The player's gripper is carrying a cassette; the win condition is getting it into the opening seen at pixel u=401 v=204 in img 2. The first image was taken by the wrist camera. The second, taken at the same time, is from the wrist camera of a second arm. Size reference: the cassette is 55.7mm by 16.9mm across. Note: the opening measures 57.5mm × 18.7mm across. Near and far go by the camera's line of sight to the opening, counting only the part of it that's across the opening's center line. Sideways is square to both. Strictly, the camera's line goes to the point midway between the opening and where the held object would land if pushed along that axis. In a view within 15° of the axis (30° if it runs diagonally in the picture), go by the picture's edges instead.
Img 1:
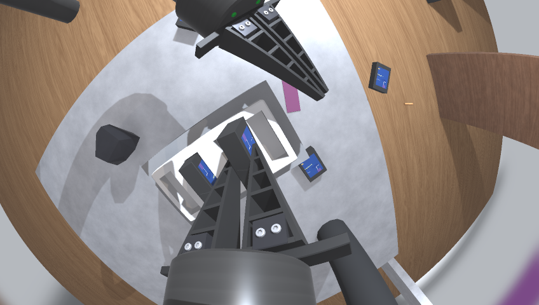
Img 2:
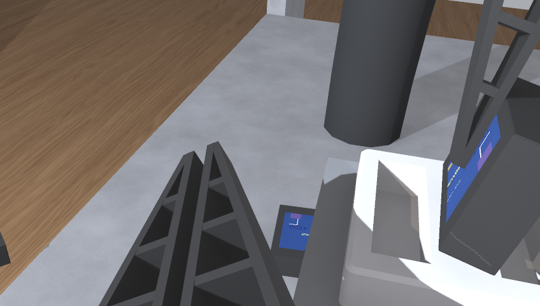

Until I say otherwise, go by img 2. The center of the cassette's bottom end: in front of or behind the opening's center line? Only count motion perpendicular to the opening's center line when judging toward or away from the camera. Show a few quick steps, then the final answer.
Img 2: leading end at [464, 212], opening at [401, 204]
Img 1: leading end at [248, 144], opening at [268, 139]
Let g be the gap along the axis, d the offset away from img 2's camera, and s the offset to the right in img 2
s ≈ 20.4 mm
In img 2 it looks 2.4 mm out along the axis: 0.82 g + 0.56 d - 0.04 s = 2.4
In img 1 it looks -5.8 mm out along the axis: 0.27 g + 0.94 d - 0.2 s = -5.8
Solving: g = 6.4 mm, d = -3.7 mm
So: In front

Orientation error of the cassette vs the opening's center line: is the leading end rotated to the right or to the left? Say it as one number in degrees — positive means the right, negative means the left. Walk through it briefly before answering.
Leading end at [464, 212]
30 mm back along its center line: [513, 138]
If it were straight, that would be at [490, 133]
The difference has a component of 23.7 px to the right
At about 3.62 px/mm, that's 23.7 / 3.62 = 6.5 mm
Its back end leans asin(6.5 / 30) = 13° that way, so its leading end points to the left
So: -13

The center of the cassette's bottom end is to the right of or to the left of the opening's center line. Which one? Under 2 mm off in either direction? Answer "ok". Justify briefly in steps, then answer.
Leading end at [464, 212], opening at [401, 204]
Gap along the axis ≈ 6.4 mm
Pushed straight in, it lands at [459, 227]
Its miss has a component of 61.9 px to the right
Scale that way ≈ 3.04 px/mm
Offset = 61.9 / 3.04 = 20.4 mm
So: Right

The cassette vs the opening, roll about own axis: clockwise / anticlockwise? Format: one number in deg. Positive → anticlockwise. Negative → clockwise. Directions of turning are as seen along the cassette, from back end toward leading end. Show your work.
Across its leading end, its midline runs from [441, 202] to [487, 223]
Matched to the opening, that would run from [441, 204] to [487, 221]
So it's rolled about 6° clockwise
So: -6
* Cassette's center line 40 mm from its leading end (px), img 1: [242, 164]
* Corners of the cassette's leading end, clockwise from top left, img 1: [228, 123], [243, 116], [267, 164], [253, 169]
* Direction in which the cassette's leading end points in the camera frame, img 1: [0.03, -0.44, 0.90]
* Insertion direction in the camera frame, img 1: [-0.15, -0.30, 0.94]
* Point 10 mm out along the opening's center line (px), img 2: [407, 181]
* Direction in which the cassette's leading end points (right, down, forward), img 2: [-0.29, 0.80, 0.52]
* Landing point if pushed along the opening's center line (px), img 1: [248, 142]

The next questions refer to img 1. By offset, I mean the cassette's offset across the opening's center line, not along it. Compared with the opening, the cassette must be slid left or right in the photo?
Right

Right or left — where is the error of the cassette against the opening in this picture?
Left
